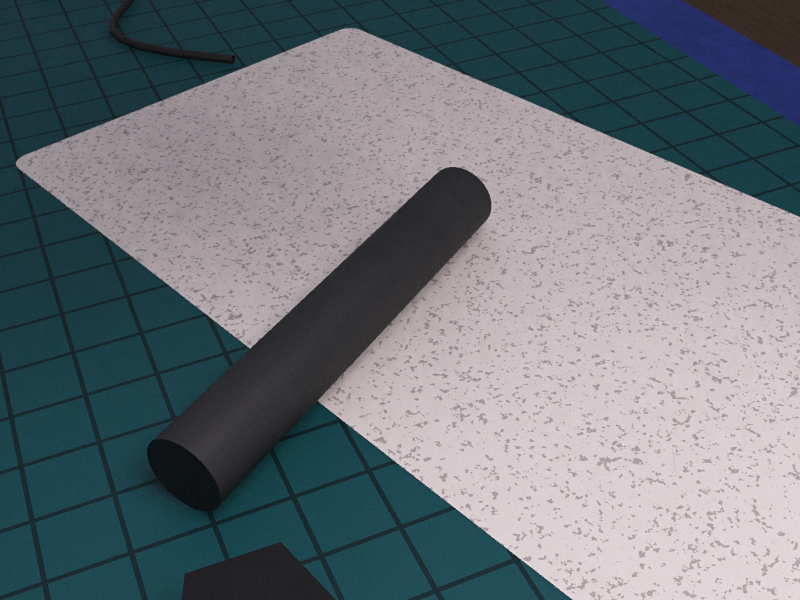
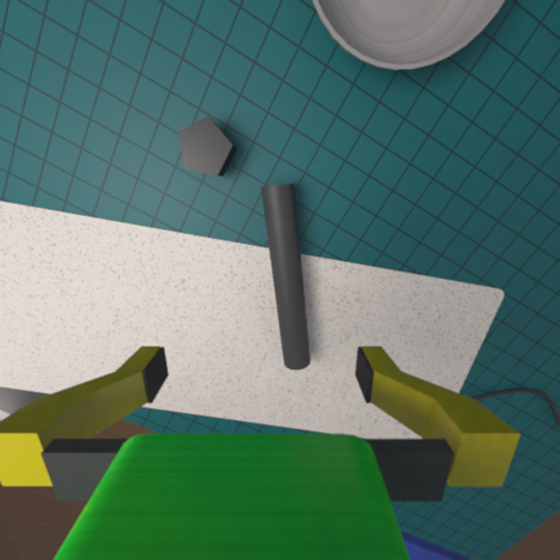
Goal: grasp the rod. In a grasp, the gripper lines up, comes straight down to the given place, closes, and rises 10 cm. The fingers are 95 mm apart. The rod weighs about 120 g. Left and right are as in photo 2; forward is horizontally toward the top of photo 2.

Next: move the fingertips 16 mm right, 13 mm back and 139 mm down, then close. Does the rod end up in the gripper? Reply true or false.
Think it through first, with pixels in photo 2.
Open fingertips: [238, 288] and [335, 287]
Their height above the table: 24 mm
Way in: clear.
The fingers overlap it by 6 mm from their tips.
They meet a corner or a slope.
That's too steep for friction to hold.
Answer: false
